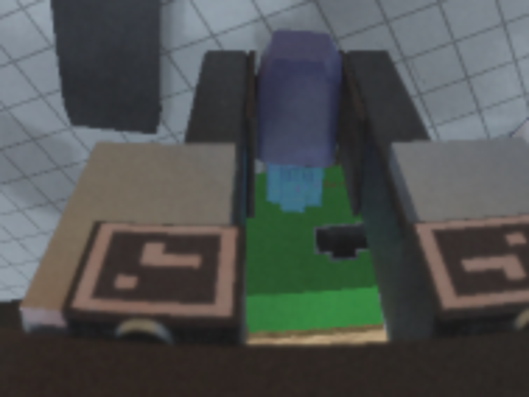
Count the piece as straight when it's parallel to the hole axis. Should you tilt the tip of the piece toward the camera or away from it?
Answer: away
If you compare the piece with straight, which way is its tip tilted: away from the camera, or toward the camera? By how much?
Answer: Toward the camera, 4.1 degrees
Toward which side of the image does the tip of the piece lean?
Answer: Left
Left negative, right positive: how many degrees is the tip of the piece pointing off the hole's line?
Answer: -8.0°
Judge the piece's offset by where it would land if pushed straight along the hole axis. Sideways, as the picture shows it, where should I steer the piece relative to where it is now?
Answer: Further right
